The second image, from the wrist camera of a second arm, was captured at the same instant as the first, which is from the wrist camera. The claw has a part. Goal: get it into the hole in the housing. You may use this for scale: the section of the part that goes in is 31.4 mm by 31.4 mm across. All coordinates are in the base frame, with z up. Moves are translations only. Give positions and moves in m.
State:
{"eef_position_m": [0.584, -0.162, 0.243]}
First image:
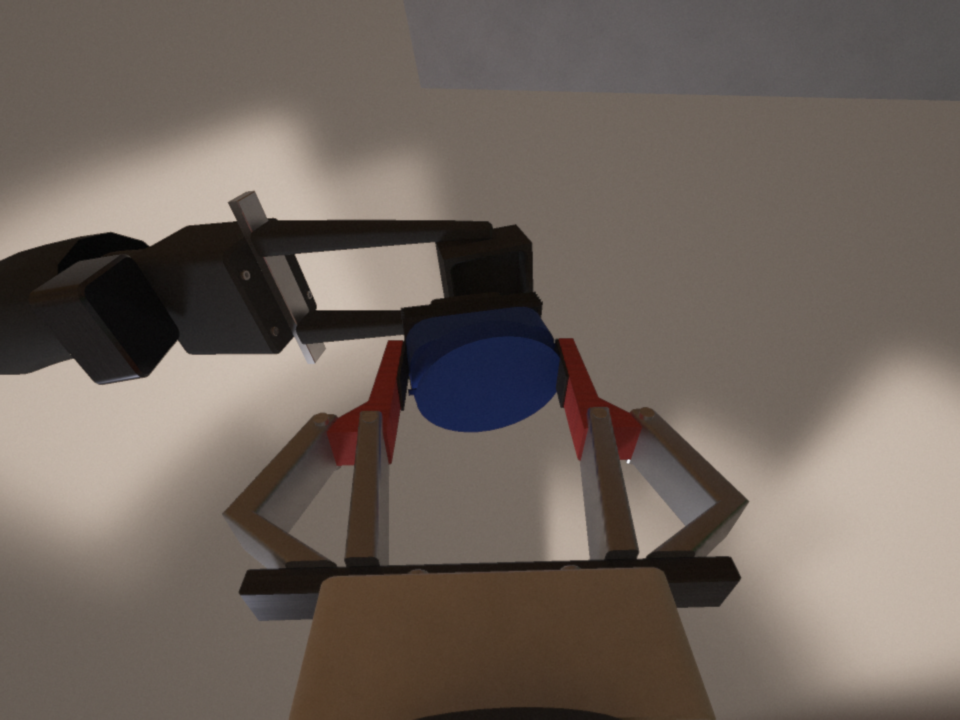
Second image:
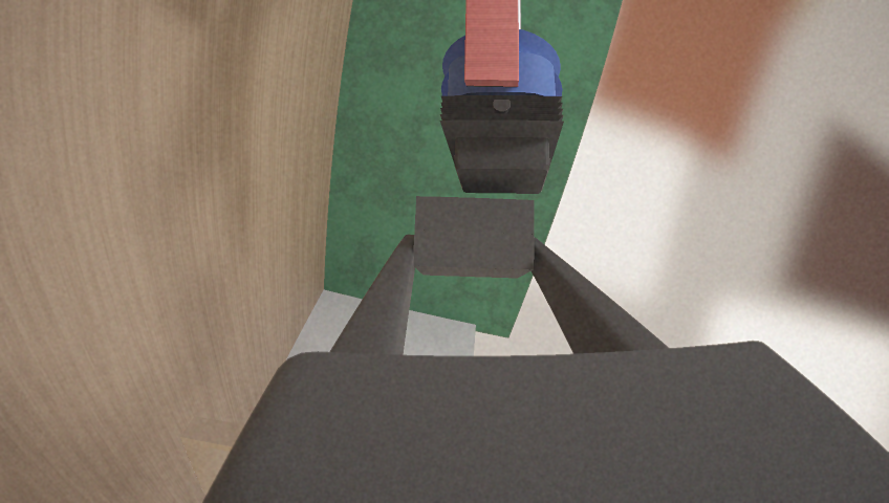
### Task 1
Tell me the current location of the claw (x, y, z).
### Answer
[0.584, -0.162, 0.243]
